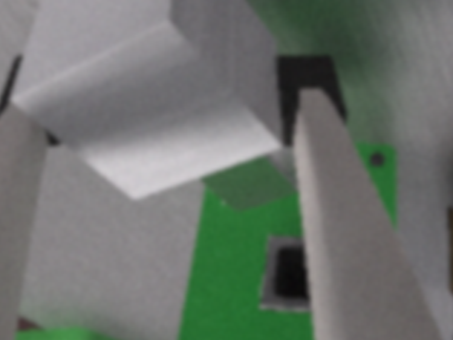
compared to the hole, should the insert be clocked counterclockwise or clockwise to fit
clockwise
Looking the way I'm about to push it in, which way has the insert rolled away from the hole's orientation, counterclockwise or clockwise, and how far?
Counterclockwise, 9.2°.
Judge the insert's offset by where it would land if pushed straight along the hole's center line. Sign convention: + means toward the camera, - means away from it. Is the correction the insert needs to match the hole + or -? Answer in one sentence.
The correction is +.
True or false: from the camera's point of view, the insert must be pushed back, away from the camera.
False
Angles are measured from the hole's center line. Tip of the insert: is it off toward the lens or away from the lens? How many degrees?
Toward the lens, 6.7°
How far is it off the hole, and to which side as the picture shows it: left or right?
7.9 mm to the left
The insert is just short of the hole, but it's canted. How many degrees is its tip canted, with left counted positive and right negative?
-23.4°
